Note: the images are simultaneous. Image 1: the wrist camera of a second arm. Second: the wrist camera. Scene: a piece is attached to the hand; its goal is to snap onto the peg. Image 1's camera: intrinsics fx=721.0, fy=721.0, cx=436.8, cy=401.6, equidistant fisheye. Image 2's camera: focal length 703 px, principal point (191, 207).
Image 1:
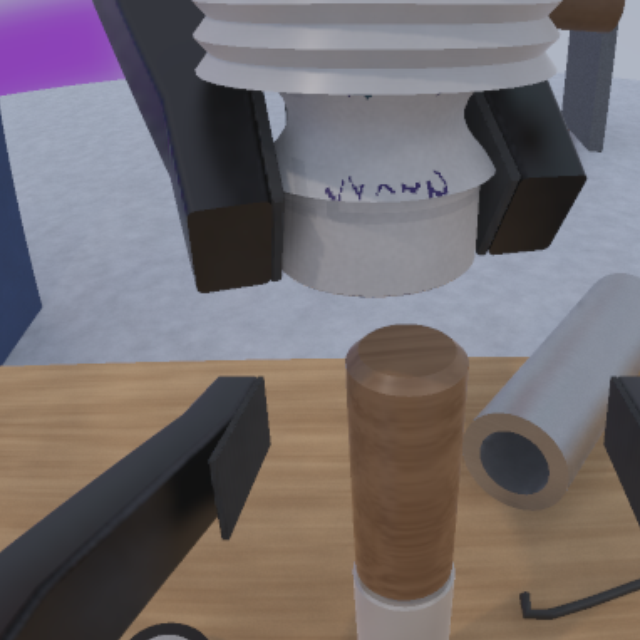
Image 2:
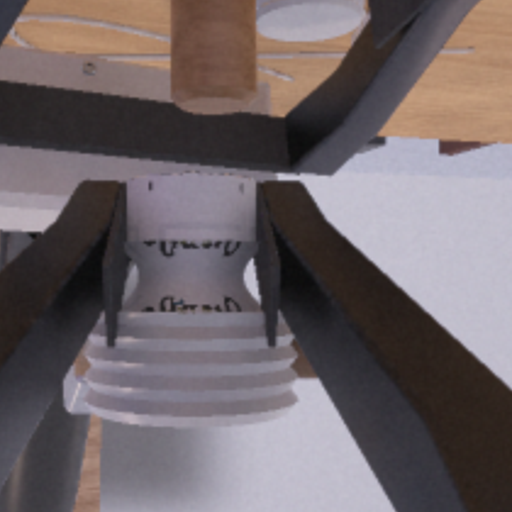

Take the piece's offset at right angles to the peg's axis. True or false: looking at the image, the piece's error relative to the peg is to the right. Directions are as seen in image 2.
False
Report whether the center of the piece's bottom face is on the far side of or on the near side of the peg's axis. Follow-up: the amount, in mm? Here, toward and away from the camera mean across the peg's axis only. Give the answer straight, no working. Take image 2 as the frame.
Near side, 0.5 mm
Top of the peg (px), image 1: (407, 349)
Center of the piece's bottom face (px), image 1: (375, 251)
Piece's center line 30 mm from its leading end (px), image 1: (376, 39)
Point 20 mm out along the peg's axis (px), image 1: (410, 229)
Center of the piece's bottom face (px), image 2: (191, 182)
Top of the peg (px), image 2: (213, 106)
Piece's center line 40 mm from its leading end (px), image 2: (191, 368)
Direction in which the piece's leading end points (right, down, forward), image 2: [0.00, -0.99, 0.11]
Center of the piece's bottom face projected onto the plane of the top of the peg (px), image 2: (191, 105)
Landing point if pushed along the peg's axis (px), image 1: (376, 352)
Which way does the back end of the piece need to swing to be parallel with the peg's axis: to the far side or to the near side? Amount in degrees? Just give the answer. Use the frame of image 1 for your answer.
0.0°
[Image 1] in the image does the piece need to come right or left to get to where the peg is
right
